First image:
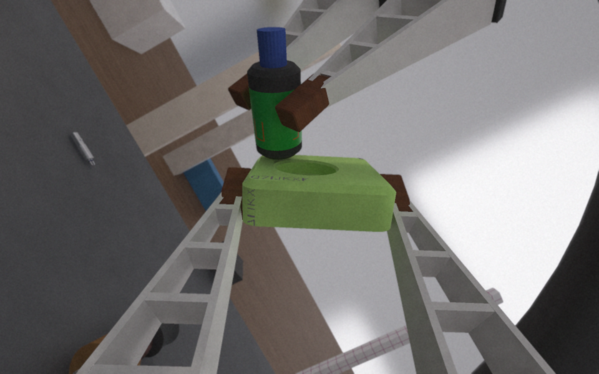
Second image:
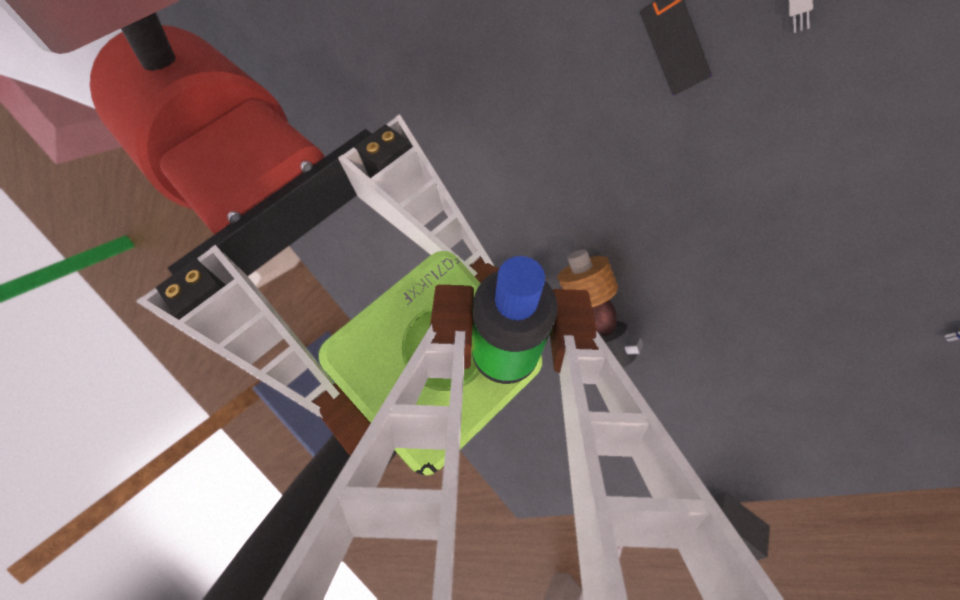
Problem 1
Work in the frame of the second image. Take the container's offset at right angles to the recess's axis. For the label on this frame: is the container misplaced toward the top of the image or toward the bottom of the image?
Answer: Bottom
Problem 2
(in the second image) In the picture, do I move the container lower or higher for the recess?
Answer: Move it higher in the picture.
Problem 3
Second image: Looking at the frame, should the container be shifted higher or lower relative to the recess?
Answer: Higher
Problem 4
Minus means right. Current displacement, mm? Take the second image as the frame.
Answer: -18 mm
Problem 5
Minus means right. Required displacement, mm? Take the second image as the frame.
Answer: 18 mm
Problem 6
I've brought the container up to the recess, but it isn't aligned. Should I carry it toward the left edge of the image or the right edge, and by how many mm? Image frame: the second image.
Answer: The left edge, 18 mm
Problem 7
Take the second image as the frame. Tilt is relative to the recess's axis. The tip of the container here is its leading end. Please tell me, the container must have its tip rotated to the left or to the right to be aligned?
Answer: To the left.
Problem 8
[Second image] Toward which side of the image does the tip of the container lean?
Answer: Right
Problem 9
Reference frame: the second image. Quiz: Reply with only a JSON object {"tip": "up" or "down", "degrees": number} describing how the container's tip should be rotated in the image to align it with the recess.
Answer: {"tip": "up", "degrees": 17}
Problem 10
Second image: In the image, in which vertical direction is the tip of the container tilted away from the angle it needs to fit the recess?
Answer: Down
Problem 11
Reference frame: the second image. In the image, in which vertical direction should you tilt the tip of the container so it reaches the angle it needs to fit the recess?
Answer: Up
